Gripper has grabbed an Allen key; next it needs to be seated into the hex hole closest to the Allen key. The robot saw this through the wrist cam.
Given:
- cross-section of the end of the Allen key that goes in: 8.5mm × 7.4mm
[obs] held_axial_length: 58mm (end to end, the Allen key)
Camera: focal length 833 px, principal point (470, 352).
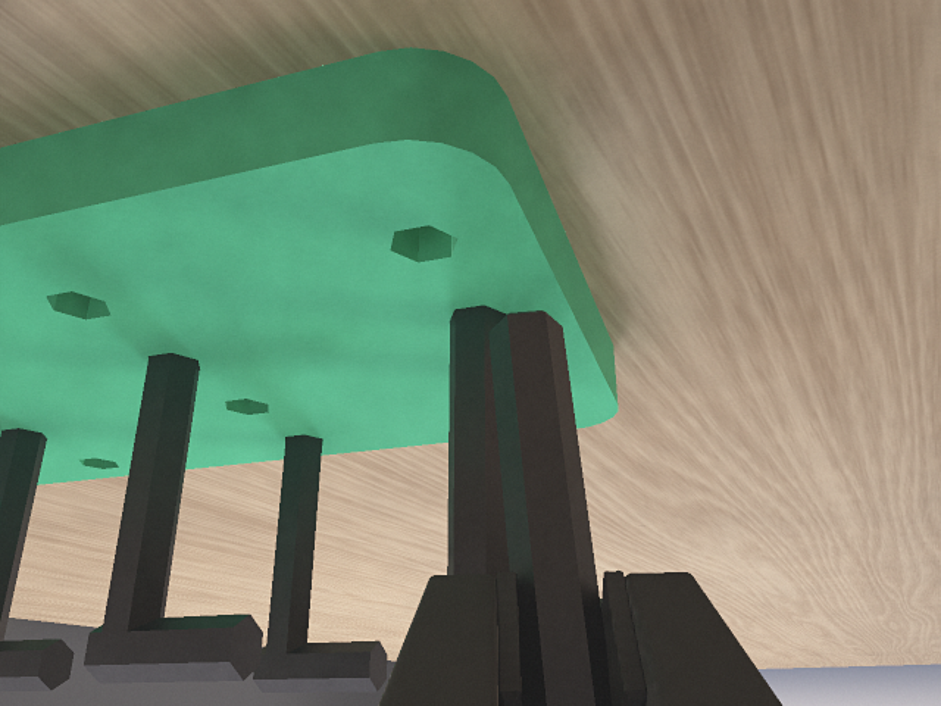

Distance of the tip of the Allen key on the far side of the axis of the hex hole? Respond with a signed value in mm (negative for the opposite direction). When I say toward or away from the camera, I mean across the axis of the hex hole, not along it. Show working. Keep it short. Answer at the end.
Leading end at (525, 325), hex hole at (423, 244)
Gap along the axis ≈ 11.5 mm
Pushed straight in, it lands at (522, 239)
Its miss has a component of 4.9 px toward the camera
Scale that way ≈ 4.35 px/mm
Offset = 4.9 / 4.35 = 1.1 mm
So: -1.1

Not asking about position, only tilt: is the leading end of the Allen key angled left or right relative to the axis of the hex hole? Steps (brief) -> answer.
Leading end at (525, 325)
30 mm back along its center line: (554, 590)
If it were straight, that would be at (533, 594)
The difference has a component of 20.3 px right
At about 10.06 px/mm, that's 20.3 / 10.06 = 2.0 mm
Its rear end leans asin(2.0 / 30) = 4° that way, so its leading end points left
So: left

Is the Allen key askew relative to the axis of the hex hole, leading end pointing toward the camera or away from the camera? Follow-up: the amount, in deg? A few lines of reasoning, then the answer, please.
If it were straight, the Allen key would be seen about 64° from end-on
It's seen about 61° from end-on
Its rear end leans 64 - 61 = 3° toward the camera, so its leading end points away from the camera
So: 3 deg away

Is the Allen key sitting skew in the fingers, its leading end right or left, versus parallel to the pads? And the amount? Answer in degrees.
4 deg left

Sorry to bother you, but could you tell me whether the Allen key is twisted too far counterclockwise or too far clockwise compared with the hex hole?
Clockwise

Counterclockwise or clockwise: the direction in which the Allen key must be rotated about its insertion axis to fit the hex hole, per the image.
counterclockwise

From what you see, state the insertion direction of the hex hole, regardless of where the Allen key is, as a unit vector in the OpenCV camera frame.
[0.00, -0.91, 0.41]

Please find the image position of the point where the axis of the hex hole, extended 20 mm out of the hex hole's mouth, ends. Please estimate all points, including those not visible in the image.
(419, 398)

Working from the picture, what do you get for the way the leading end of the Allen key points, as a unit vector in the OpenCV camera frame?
[-0.07, -0.88, 0.47]

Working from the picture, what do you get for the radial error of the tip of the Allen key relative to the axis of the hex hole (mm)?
12.1
